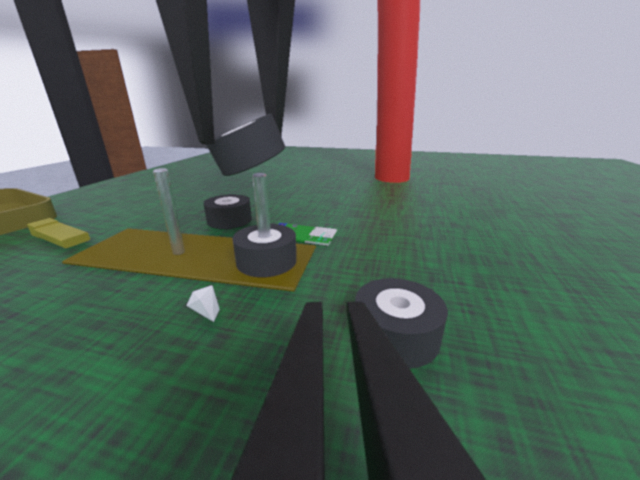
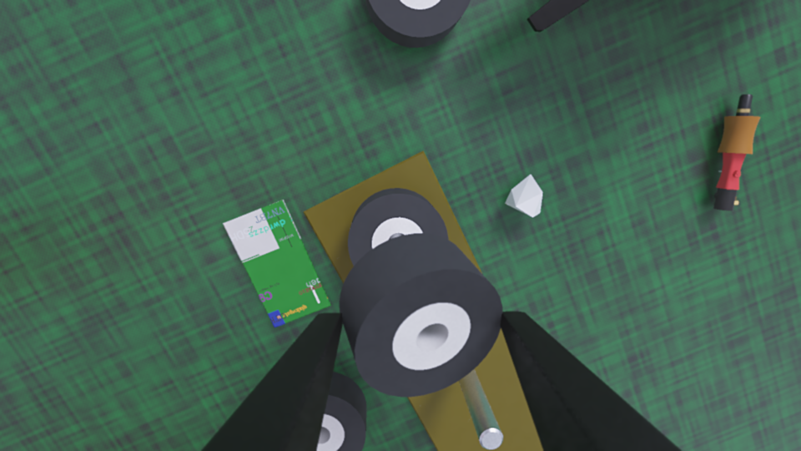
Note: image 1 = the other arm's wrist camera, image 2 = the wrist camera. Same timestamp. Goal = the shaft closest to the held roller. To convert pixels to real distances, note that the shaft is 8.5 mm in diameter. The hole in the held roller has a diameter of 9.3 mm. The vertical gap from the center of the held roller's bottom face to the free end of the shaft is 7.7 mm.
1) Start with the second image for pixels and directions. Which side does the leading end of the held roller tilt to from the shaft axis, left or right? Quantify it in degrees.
12° left

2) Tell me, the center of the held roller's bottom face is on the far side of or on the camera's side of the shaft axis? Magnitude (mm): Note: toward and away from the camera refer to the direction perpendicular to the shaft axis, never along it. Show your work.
The second image: leading end at (406, 293), shaft at (405, 275)
The first image: leading end at (254, 161), shaft at (259, 174)
Let g be the gap along the axis, d the offset away from the second image's camera, and s the offset to the right in the second image
s ≈ -0.7 mm
In the second image it looks 5.4 mm out along the axis: 0.32 g + 0.95 d + 0.01 s = 5.4
In the first image it looks 8.0 mm out along the axis: 0.98 g + 0.14 d - 0.17 s = 8.0
Solving: g = 7.6 mm, d = 3.1 mm
=> 3.1 mm to the far side

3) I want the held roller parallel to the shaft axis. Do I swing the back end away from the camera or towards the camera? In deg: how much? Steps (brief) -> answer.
Leading end at (406, 293)
20 mm back along its center line: (432, 336)
If it were straight, that would be at (412, 321)
The difference has a component of 21.7 px away from the camera
At about 3.56 px/mm, that's 21.7 / 3.56 = 6.1 mm
Its back end leans asin(6.1 / 20) = 18° that way, so its leading end points towards the camera
=> 18° towards
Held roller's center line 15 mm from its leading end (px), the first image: (242, 137)
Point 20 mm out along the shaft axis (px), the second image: (410, 298)
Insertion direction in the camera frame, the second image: [-0.06, -0.20, 0.98]
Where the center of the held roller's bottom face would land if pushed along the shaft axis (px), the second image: (405, 284)
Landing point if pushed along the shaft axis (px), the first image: (255, 173)

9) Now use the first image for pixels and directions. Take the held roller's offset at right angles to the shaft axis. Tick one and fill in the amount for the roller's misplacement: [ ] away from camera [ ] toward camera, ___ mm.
Away from camera, 2.5 mm

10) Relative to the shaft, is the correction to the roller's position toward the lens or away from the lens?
Toward the lens

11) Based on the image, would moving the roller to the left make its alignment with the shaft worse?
Yes

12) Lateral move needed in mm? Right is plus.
2.0 mm

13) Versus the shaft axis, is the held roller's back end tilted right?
No

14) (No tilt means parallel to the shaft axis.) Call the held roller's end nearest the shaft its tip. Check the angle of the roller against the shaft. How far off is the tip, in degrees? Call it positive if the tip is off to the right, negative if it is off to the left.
+22°
